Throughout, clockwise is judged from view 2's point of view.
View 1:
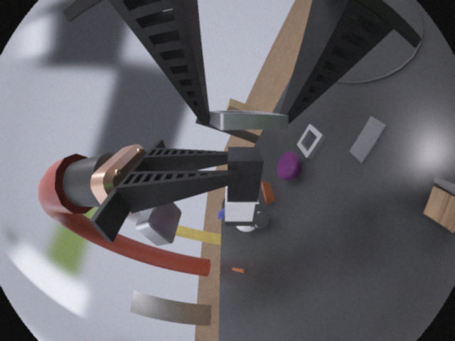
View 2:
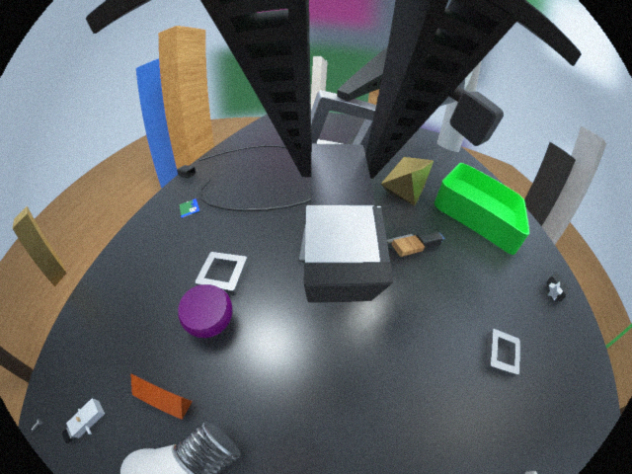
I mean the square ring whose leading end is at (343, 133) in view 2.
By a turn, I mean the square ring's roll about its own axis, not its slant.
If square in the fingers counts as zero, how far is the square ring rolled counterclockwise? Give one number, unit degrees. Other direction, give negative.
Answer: -17

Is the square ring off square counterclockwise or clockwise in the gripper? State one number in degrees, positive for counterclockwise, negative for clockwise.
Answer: -17
